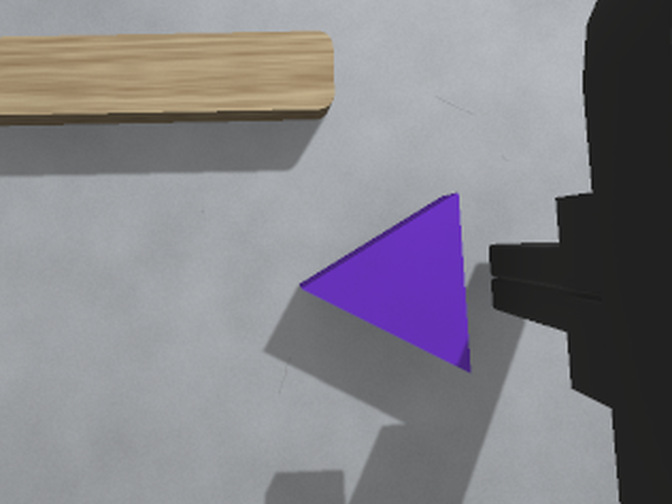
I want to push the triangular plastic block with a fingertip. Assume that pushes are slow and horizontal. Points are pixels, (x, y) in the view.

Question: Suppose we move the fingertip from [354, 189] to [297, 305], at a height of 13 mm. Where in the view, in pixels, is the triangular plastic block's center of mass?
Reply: [403, 281]

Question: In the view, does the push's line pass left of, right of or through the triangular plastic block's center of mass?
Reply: Left of it

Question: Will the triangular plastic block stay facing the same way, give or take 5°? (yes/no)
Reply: no
